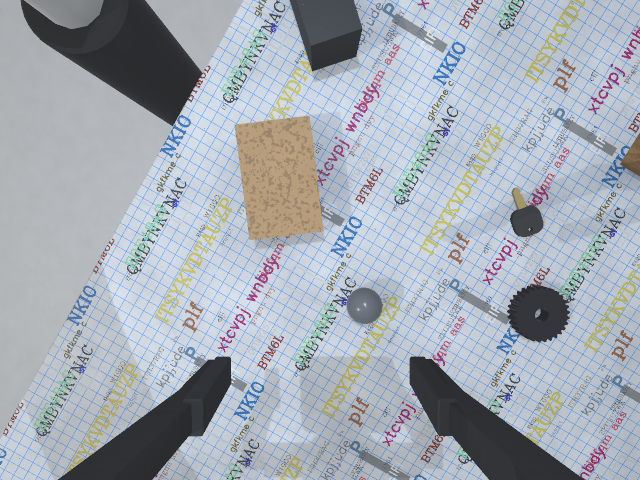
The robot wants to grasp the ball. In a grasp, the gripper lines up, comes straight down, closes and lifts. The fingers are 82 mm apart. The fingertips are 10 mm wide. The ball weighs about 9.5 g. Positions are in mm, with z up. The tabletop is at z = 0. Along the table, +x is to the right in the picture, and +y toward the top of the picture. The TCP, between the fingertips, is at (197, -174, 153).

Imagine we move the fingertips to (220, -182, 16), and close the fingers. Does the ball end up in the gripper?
Yes

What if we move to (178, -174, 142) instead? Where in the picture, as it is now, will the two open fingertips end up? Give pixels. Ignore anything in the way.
(198, 360) and (364, 360)

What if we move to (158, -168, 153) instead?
(144, 358) and (322, 358)

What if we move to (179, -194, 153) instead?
(192, 414) and (368, 413)

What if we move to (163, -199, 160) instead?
(151, 433) and (336, 433)

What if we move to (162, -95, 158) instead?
(143, 198) and (332, 197)

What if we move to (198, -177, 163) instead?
(225, 389) and (415, 388)

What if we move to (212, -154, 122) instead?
(272, 310) and (422, 310)

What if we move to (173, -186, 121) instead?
(203, 366) and (350, 366)
